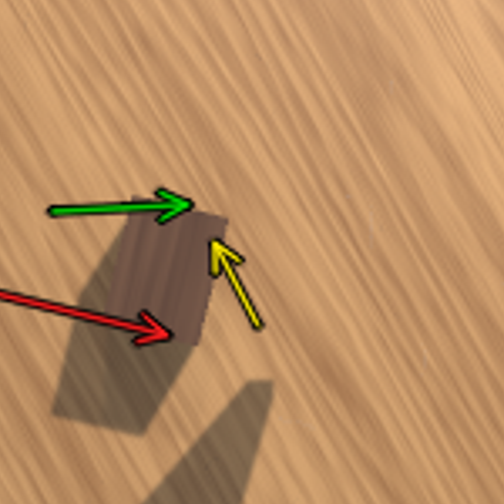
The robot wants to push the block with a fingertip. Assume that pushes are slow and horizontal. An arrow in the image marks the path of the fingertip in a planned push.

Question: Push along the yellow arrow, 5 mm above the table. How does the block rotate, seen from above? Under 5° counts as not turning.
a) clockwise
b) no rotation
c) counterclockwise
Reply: c

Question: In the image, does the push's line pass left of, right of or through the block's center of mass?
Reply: Right of it

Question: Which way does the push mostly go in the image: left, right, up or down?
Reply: up

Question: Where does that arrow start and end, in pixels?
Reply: From (258, 325) to (214, 243)
